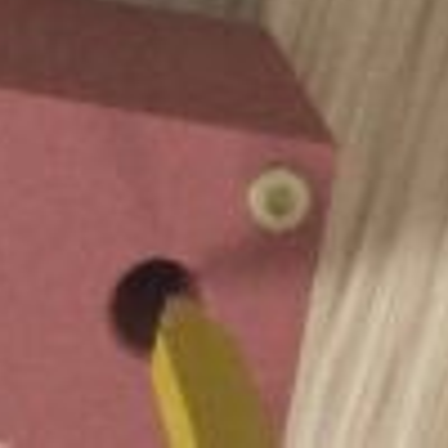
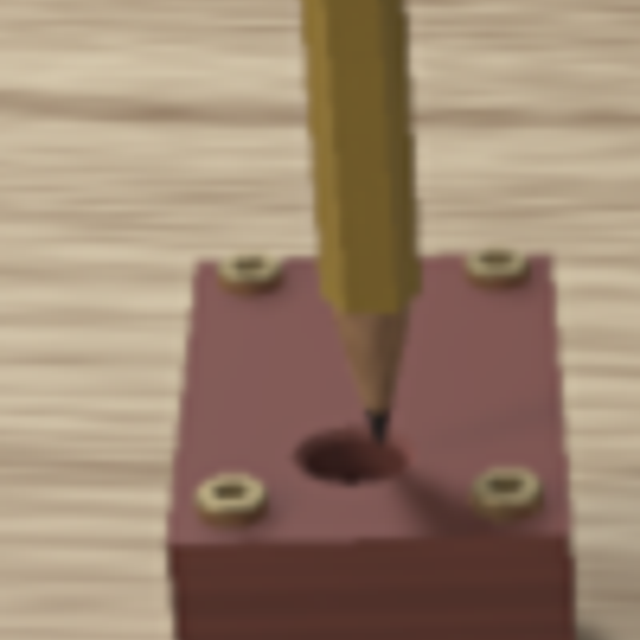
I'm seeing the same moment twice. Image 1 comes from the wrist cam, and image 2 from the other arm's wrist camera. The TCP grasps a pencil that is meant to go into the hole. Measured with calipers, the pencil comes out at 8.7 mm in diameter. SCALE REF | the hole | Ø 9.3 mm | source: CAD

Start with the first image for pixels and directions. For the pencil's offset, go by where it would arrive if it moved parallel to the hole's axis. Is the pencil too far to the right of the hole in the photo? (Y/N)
Y
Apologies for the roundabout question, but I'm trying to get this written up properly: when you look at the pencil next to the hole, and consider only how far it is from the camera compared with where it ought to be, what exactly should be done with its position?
Move it farther from the camera
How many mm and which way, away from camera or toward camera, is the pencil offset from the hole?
1.7 mm toward the camera.
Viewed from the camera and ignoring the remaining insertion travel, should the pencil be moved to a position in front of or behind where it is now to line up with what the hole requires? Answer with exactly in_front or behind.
behind
